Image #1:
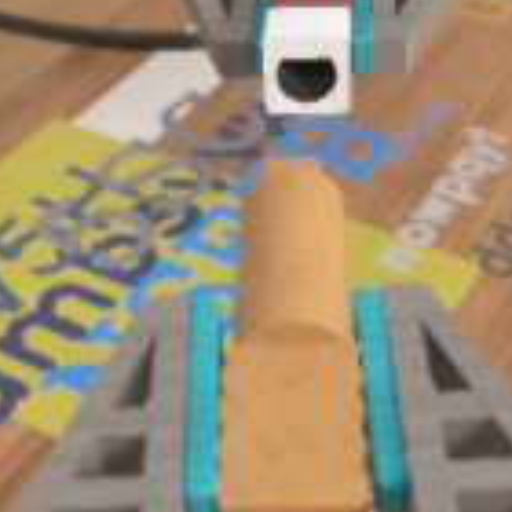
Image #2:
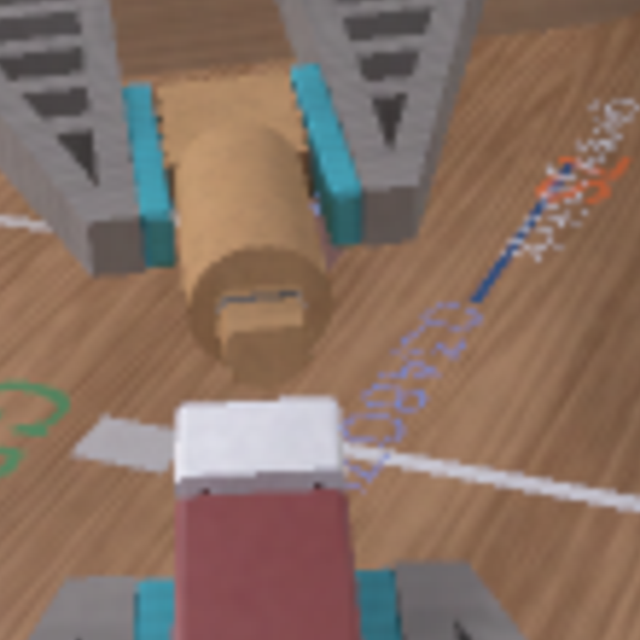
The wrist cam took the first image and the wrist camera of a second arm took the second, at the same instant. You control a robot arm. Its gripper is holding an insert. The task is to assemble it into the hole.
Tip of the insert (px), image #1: (291, 171)
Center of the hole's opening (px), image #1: (306, 75)
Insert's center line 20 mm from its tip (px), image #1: (291, 309)
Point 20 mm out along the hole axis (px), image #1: (296, 180)
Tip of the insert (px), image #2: (267, 350)
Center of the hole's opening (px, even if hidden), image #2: (259, 467)
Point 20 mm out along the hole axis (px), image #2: (252, 287)
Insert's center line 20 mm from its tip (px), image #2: (244, 216)
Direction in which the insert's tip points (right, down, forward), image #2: [0.04, 0.66, -0.75]
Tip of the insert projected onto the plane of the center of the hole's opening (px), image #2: (275, 494)
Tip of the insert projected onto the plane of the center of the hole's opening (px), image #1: (299, 92)
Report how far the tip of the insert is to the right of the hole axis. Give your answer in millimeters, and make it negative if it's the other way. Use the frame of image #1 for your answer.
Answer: -0.6
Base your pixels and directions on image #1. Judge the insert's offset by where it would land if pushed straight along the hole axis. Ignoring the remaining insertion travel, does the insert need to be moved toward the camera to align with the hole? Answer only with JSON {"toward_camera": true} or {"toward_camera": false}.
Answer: {"toward_camera": true}
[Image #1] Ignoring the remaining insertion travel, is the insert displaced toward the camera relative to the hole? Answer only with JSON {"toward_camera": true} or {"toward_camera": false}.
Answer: {"toward_camera": false}
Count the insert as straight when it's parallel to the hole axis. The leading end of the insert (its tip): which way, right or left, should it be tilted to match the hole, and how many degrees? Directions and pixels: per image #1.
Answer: Right, 3.8°
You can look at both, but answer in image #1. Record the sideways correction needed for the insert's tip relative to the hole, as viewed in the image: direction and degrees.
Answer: Right, 3.8°
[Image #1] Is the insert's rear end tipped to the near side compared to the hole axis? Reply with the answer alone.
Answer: No
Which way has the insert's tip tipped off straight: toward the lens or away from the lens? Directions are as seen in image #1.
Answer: Toward the lens, by 2.6°.
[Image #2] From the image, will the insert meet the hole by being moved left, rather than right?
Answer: Yes
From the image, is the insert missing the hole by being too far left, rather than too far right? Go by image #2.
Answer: No
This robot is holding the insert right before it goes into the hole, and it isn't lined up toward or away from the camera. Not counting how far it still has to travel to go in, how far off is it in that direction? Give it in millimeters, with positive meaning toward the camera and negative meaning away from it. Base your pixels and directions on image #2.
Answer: -2.1 mm
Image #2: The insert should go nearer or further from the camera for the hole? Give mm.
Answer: Nearer, 2.1 mm.
